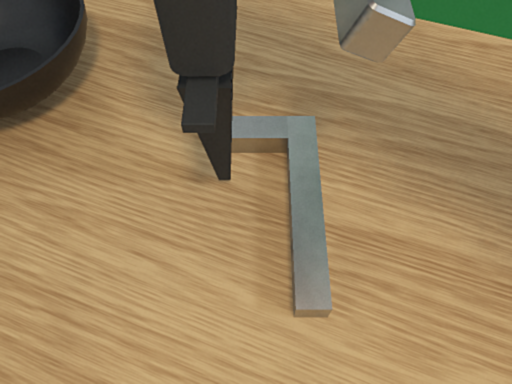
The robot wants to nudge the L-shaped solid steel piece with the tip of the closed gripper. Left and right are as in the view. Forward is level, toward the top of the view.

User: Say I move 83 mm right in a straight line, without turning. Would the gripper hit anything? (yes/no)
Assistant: yes
